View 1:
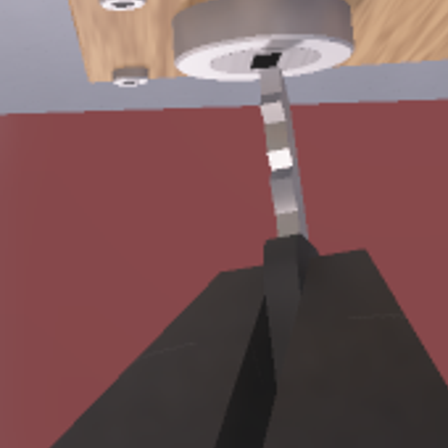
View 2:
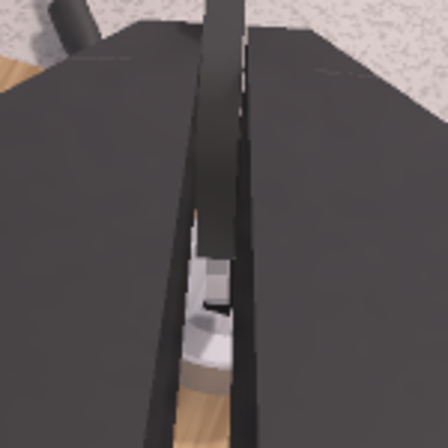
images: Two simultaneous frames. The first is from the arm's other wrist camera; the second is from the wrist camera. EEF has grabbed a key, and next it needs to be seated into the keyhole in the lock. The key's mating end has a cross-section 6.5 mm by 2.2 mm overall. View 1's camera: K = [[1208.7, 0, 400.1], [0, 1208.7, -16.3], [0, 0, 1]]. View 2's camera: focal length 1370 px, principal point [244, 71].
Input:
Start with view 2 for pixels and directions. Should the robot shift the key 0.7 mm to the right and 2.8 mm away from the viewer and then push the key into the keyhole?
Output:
No. Tilt the key's tail end 4 degrees to the right and 6 degrees away from the viewer, pivoting on its tip. Turn it 15 degrees clockwise, as seen from its tail end. Then make that move, and push it straight in.
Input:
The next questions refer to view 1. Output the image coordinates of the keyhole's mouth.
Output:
[265, 60]
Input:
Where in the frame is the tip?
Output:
[270, 70]
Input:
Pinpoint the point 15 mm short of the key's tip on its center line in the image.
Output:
[288, 206]
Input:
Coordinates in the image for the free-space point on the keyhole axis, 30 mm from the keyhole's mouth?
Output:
[287, 339]
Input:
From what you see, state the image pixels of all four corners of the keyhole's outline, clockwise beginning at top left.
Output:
[254, 53], [282, 52], [276, 67], [249, 69]
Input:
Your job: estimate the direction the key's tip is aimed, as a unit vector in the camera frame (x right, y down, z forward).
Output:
[-0.17, -0.92, 0.37]
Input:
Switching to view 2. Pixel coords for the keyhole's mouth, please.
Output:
[225, 286]
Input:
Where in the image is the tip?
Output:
[217, 295]
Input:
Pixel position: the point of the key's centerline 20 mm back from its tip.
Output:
[220, 178]
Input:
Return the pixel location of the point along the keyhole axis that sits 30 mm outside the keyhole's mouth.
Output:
[255, 81]
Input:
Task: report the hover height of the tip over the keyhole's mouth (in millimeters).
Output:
1.8
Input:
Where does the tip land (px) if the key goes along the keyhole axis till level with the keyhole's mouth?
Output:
[215, 306]
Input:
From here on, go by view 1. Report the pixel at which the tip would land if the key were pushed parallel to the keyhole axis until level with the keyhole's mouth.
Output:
[269, 54]
